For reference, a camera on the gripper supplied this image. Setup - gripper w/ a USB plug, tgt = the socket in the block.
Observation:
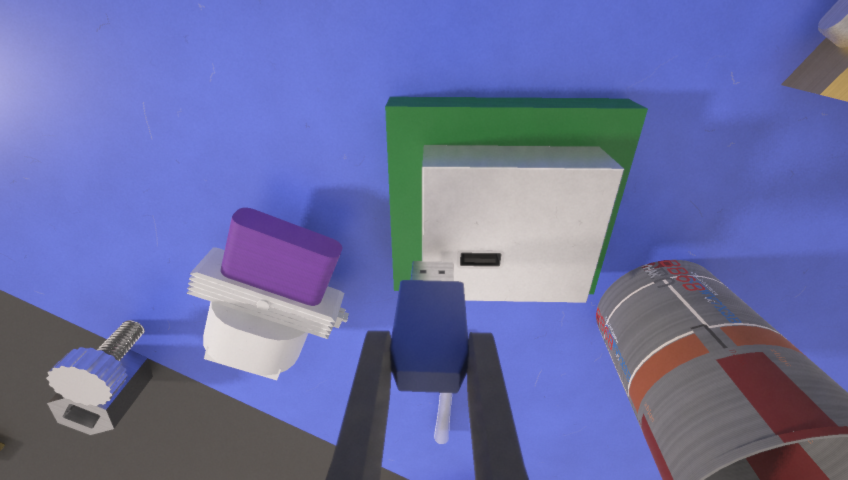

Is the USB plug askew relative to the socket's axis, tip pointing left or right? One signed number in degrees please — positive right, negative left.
1
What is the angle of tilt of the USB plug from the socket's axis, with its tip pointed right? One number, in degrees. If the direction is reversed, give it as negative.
1
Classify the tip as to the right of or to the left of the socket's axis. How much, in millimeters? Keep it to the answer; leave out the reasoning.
Left, 14.5 mm
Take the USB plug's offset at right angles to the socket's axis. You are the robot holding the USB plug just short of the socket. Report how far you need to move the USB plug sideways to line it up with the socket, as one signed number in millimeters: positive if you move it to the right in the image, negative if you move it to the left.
+14.5 mm
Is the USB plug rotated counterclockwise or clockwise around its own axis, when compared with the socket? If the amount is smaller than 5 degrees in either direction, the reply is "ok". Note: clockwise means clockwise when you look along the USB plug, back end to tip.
ok
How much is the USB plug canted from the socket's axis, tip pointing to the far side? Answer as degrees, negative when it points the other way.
2
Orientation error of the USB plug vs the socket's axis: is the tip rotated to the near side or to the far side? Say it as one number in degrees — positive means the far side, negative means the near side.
2
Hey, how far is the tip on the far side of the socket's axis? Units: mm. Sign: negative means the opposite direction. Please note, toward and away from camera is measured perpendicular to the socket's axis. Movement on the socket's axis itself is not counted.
-1.7
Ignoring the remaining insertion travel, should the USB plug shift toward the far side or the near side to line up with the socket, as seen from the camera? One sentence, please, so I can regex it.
It should shift toward the far side.
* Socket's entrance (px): x=480, y=259
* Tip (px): x=432, y=267
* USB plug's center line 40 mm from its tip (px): x=428, y=372
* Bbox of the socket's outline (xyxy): [459, 252, 501, 266]
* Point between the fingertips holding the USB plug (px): x=429, y=348
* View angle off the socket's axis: 35 degrees
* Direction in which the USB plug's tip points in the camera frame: [0.04, -0.49, 0.87]
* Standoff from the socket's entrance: 4.5 mm
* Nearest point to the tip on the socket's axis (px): x=481, y=268
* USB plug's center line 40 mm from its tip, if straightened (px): x=432, y=376
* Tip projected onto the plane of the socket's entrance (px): x=432, y=258
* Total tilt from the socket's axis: 2 degrees
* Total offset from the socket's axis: 14.6 mm
